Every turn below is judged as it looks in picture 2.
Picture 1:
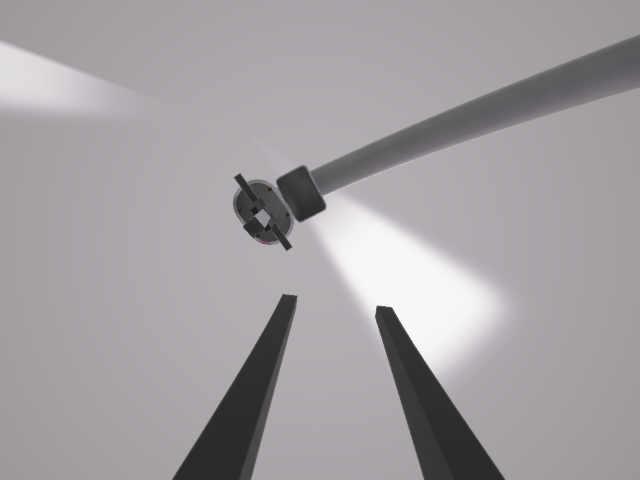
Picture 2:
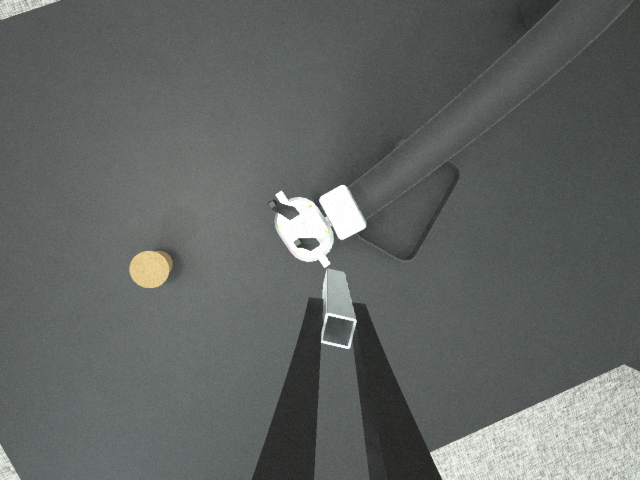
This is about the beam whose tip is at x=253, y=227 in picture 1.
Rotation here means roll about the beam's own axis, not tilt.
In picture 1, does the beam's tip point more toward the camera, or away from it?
toward

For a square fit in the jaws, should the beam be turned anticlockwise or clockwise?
anticlockwise

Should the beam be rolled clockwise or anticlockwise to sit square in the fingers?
anticlockwise
